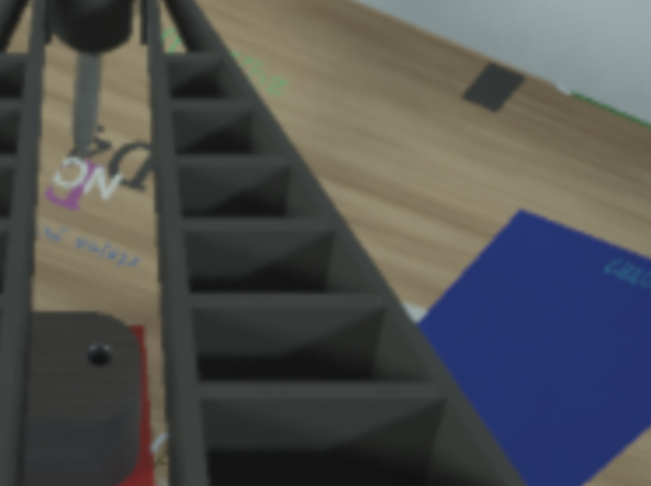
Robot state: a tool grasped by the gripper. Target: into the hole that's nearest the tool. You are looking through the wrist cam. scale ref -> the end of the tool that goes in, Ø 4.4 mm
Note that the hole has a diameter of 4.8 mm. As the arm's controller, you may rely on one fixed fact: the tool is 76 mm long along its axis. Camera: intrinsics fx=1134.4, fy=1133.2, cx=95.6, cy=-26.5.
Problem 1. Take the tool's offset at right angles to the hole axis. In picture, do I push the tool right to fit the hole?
Yes

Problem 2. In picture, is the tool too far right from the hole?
No

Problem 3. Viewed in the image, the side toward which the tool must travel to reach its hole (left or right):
Right

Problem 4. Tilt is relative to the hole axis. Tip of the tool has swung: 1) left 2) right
1

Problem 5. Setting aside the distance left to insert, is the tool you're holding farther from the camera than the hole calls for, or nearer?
Nearer

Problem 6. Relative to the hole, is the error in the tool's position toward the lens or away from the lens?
Toward the lens
